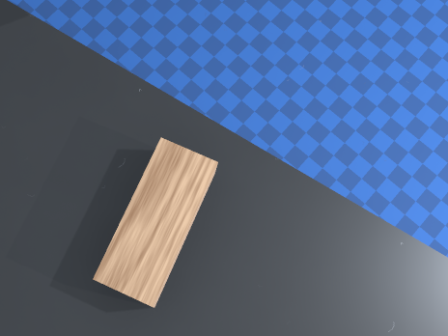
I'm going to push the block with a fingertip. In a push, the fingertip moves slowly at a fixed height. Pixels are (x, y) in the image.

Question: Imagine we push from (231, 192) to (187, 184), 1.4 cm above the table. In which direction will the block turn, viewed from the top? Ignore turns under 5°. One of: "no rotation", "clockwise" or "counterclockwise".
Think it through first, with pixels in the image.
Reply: In the image, it goes mostly left.
The center of mass is at (157, 222).
The push's line passes above the center of mass.
Pushing left, above the center of mass, turns it counterclockwise.
Answer: counterclockwise
